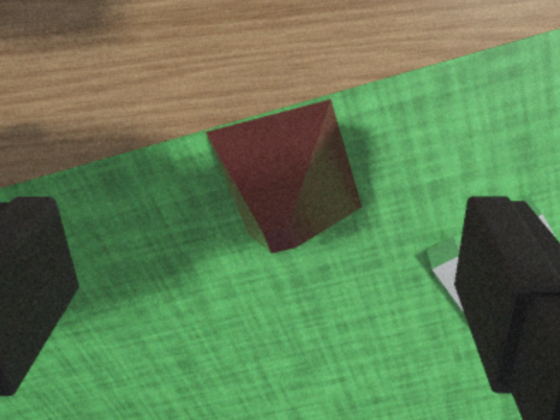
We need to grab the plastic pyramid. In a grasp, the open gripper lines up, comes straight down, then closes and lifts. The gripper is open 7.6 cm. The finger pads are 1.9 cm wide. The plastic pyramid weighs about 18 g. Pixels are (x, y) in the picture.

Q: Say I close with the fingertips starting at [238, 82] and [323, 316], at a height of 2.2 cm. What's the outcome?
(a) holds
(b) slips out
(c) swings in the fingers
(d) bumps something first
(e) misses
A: a
